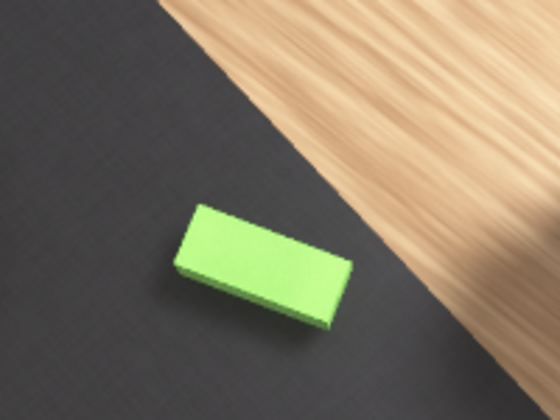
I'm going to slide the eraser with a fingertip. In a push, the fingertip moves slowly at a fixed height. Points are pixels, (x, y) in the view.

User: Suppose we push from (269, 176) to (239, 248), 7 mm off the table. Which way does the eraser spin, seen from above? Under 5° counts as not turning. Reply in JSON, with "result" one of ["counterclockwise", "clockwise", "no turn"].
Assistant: {"result": "counterclockwise"}
